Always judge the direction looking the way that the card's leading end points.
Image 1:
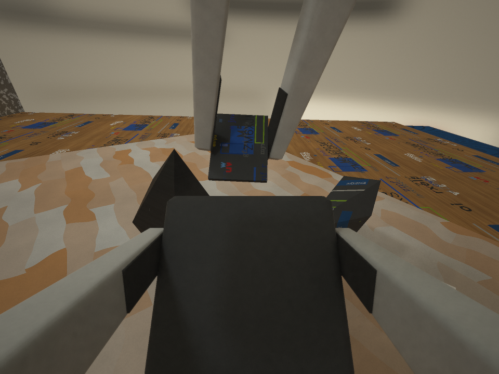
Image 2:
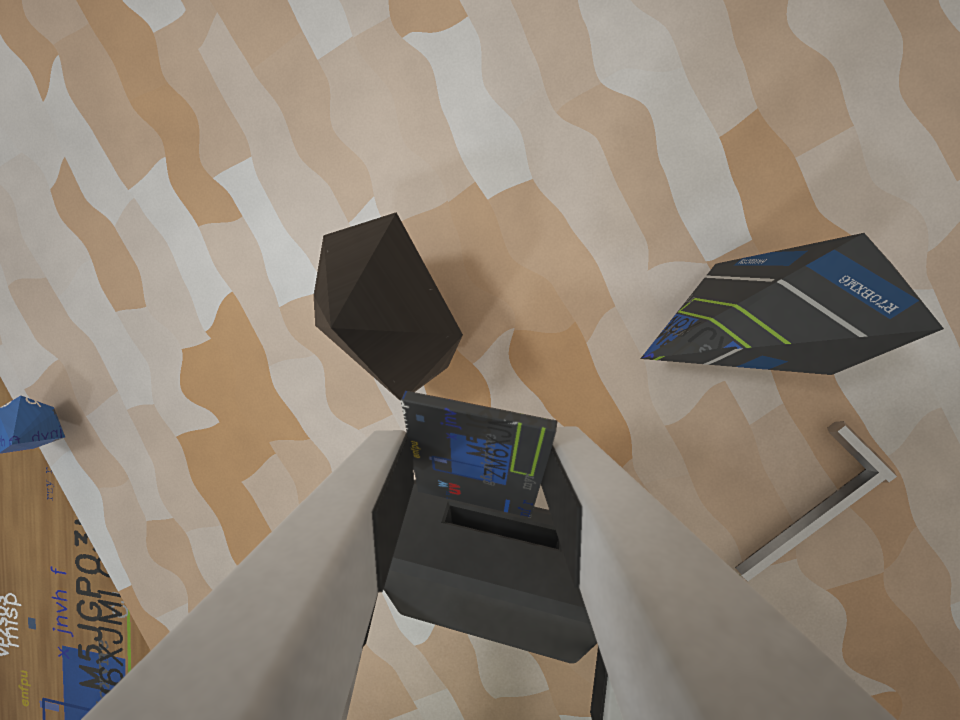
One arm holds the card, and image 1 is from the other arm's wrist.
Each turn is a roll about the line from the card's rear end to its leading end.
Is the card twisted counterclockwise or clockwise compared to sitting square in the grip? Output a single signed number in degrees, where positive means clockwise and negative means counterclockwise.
14

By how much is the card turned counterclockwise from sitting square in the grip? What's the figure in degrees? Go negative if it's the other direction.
-14
